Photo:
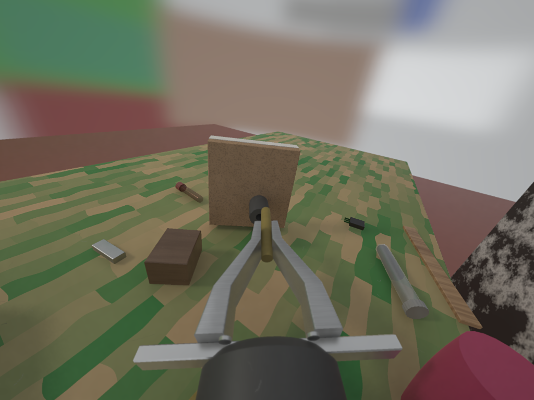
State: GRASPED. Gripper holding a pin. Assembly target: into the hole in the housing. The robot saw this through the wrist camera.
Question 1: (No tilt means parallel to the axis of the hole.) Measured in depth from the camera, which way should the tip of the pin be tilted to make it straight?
Away from the camera

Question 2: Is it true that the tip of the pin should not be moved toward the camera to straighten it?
Yes

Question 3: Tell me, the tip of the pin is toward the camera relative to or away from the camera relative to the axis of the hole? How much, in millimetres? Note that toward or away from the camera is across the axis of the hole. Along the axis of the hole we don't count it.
13.4 mm toward

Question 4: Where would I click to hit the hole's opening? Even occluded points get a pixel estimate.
[259, 217]

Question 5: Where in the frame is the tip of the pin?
[265, 210]

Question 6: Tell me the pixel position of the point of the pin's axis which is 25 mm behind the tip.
[266, 229]

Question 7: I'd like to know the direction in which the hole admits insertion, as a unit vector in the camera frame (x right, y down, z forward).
[-0.09, -0.48, 0.87]

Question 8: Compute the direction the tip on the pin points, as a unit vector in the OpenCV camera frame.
[-0.03, -0.53, 0.84]

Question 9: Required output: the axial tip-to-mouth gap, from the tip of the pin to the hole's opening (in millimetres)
9.0

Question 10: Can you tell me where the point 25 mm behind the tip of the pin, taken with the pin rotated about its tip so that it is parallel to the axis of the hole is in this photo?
[268, 227]
